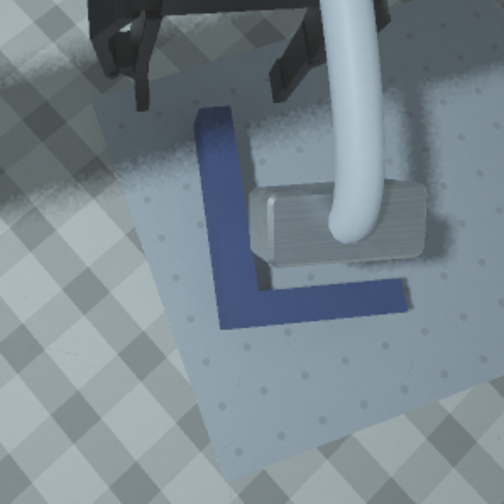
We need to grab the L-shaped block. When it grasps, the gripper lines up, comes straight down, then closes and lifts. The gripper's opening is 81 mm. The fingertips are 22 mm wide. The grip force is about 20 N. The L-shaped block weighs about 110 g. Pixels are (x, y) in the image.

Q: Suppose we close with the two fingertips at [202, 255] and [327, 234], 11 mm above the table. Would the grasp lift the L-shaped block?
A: Yes.
